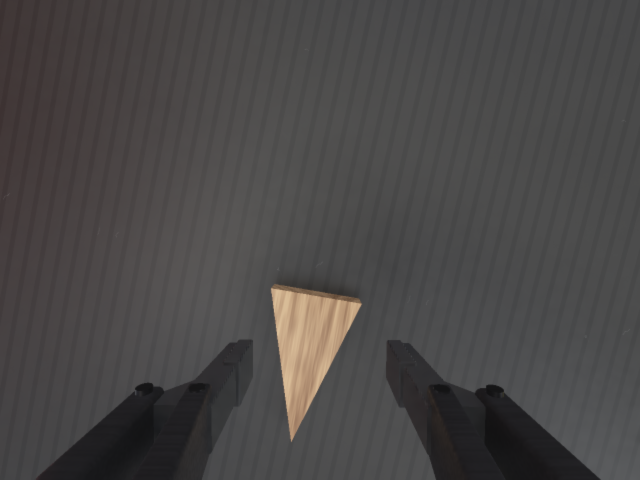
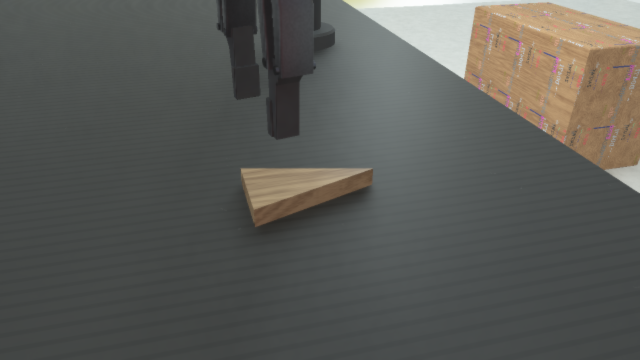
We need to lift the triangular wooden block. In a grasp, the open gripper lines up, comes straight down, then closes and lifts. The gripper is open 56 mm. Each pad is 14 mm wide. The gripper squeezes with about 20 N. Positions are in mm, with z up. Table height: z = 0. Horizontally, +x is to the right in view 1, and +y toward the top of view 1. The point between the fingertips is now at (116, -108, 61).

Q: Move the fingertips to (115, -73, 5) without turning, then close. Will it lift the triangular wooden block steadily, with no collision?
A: No.

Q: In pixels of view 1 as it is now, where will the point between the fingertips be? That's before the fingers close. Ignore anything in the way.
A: (317, 260)

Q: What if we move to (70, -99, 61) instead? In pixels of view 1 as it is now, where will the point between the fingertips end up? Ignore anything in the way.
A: (211, 338)

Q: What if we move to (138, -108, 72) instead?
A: (378, 370)

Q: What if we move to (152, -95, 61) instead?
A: (406, 327)

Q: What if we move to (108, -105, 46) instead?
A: (303, 338)
